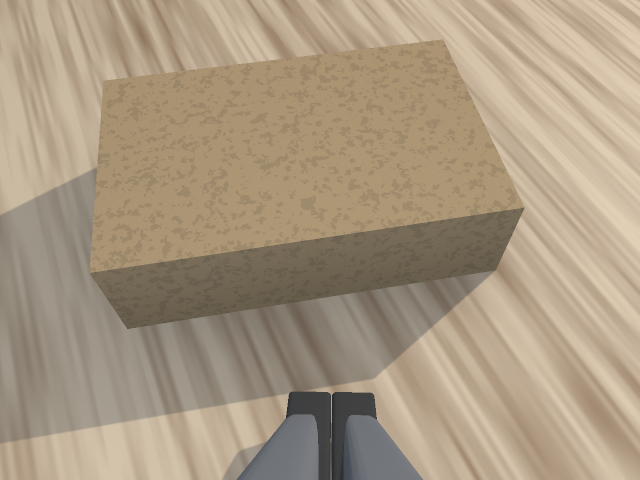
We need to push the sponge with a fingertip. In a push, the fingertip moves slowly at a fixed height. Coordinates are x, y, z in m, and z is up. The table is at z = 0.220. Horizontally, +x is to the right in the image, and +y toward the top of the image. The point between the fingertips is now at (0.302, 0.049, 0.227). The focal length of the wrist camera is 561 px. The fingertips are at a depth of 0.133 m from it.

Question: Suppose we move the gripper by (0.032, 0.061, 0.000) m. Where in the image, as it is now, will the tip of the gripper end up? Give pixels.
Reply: (435, 201)

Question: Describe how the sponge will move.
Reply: It slides, and turns counterclockwise by about 25° (seen from above).
